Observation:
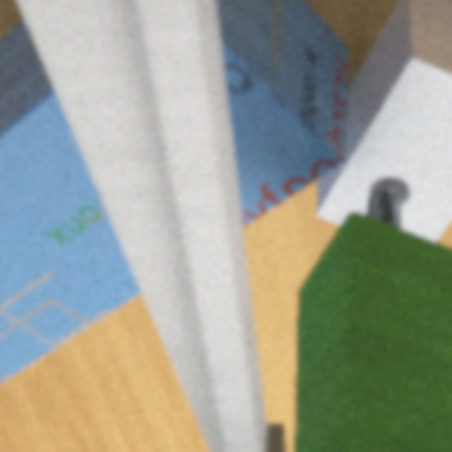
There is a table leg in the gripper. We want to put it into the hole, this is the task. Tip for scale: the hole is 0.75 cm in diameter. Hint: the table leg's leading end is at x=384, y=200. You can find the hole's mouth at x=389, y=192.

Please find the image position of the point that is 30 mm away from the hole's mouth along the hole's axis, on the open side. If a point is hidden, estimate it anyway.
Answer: x=391, y=320
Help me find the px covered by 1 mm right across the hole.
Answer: 5.6
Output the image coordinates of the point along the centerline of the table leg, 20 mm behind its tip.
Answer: x=381, y=289
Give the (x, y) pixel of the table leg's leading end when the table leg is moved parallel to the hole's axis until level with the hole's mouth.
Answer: x=384, y=164
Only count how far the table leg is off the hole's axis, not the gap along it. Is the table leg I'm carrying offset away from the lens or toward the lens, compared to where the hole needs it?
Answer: It's offset toward the lens.
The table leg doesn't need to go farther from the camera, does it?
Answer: Yes, it does.
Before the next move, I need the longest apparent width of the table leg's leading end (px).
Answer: 34
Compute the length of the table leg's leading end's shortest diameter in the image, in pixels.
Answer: 26
